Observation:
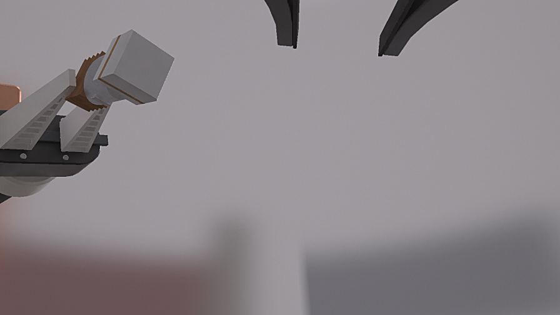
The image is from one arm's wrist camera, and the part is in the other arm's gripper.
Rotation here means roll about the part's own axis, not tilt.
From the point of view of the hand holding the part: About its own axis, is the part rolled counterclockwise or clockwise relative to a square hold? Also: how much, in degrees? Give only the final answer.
counterclockwise, 22 degrees

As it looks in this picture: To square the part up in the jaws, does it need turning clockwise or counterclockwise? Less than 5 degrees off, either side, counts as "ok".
counterclockwise

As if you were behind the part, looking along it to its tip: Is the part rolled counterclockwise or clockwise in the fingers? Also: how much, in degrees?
counterclockwise, 22 degrees
